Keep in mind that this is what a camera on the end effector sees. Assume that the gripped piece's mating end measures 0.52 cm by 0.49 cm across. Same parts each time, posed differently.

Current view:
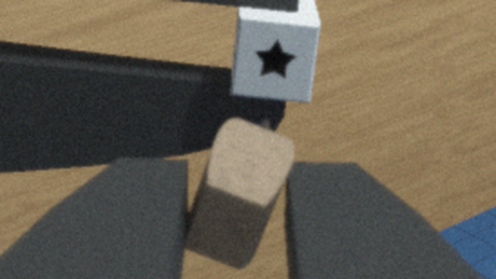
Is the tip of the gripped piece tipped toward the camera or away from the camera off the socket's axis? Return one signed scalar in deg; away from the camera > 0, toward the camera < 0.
2
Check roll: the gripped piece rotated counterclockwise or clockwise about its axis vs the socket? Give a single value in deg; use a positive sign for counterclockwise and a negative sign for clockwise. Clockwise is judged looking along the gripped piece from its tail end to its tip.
-13
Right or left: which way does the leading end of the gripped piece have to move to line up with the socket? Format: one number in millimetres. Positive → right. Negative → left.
3
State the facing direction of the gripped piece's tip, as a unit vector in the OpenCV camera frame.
[0.16, -0.24, 0.96]

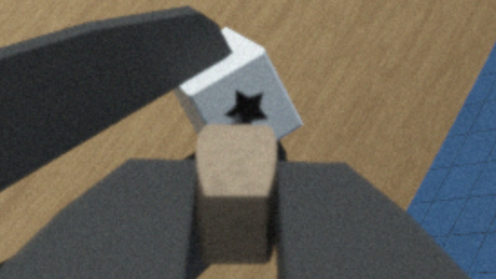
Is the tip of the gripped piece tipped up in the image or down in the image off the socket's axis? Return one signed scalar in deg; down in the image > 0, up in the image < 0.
-7
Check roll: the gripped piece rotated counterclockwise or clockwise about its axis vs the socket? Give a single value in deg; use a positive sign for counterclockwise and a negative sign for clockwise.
-27
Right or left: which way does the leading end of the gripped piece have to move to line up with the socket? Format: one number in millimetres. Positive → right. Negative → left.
3
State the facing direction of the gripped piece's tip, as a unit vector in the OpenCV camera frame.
[0.01, -0.26, 0.96]
